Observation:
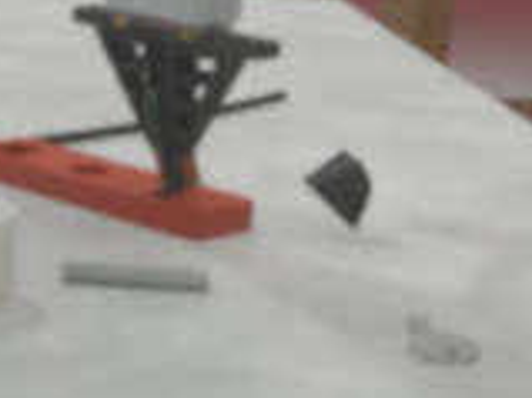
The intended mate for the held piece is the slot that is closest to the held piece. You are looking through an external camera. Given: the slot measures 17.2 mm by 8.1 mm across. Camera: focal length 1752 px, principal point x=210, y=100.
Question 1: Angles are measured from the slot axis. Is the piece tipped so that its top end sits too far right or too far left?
left

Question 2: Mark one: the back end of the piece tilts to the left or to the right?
left

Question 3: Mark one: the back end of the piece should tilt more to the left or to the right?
right

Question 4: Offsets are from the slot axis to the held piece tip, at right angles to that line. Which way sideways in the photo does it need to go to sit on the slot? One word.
left

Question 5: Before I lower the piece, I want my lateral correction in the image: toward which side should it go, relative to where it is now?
The left.
